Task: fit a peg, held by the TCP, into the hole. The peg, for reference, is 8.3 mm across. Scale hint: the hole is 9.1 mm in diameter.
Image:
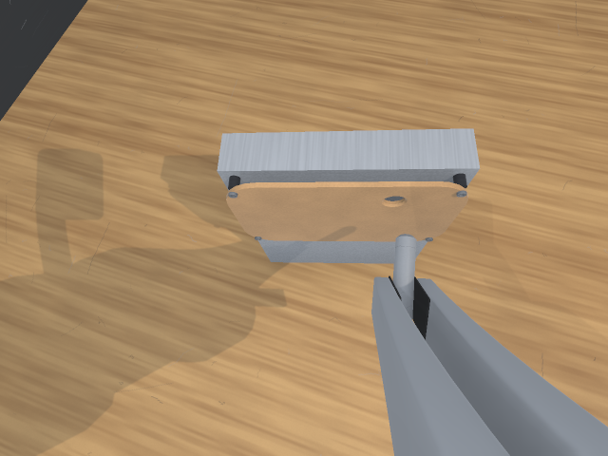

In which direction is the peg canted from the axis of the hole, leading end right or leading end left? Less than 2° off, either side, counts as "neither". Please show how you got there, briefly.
Leading end at (406, 236)
20 mm back along its center line: (403, 283)
If it were straight, that would be at (409, 283)
The difference has a component of 6.2 px left
At about 2.62 px/mm, that's 6.2 / 2.62 = 2.4 mm
Its rear end leans asin(2.4 / 20) = 7° that way, so its leading end points right
Answer: Right

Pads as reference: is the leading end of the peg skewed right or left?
Right
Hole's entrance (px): (394, 201)
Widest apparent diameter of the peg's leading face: 13 px
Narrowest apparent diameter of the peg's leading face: 4 px
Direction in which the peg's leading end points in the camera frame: [0.15, -0.93, 0.33]
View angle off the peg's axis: 70°
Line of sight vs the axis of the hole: 65°
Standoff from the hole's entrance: 16.4 mm
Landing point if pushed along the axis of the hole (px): (403, 200)
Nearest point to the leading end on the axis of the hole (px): (396, 237)
